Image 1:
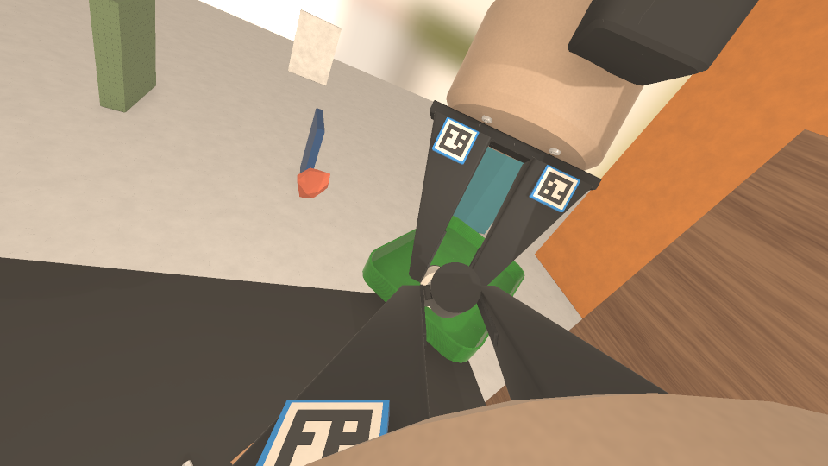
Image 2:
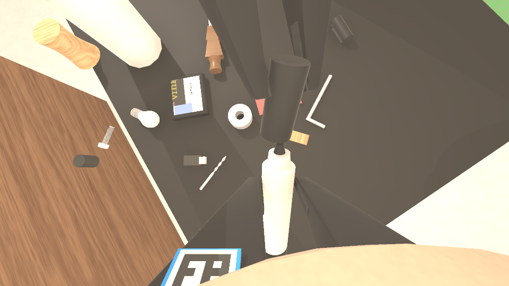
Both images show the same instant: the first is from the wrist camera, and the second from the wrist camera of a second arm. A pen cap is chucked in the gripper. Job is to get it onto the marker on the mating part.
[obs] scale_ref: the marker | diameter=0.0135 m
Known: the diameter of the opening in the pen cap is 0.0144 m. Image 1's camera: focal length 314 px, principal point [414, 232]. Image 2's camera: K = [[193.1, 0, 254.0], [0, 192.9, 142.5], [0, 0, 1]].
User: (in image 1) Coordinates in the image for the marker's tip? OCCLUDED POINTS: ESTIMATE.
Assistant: [439, 295]

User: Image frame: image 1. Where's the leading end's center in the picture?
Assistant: [446, 298]

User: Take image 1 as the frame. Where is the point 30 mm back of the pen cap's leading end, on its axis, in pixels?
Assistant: [453, 290]

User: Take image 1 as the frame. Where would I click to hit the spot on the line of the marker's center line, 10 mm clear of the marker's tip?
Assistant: [440, 298]

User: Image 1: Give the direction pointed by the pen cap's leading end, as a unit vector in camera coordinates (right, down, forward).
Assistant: [0.02, 0.30, 0.95]

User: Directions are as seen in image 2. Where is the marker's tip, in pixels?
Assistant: [280, 143]

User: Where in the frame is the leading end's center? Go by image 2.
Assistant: [275, 133]

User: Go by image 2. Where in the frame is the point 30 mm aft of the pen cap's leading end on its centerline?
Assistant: [286, 78]

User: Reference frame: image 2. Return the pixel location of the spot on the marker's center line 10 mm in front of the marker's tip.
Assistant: [281, 126]

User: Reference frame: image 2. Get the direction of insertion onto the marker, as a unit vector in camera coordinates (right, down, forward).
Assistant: [0.00, 0.90, 0.43]

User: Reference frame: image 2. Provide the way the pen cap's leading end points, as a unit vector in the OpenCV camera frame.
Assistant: [-0.10, 0.78, 0.62]

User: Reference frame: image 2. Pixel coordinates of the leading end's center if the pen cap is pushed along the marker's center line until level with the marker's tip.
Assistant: [274, 143]

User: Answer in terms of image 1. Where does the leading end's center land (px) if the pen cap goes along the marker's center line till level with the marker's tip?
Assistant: [445, 296]

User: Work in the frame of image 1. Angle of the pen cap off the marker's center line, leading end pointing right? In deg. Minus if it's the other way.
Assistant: -0.9

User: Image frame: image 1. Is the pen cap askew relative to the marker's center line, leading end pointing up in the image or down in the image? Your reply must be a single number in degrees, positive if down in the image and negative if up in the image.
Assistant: 14.4

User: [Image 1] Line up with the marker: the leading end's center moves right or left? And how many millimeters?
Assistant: Left, 2.8 mm

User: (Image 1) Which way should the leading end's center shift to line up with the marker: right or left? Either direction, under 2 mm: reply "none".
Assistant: Left

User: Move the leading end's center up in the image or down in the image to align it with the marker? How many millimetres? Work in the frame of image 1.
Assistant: Up, 0.8 mm

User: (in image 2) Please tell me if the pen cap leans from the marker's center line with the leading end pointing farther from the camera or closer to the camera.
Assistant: Farther
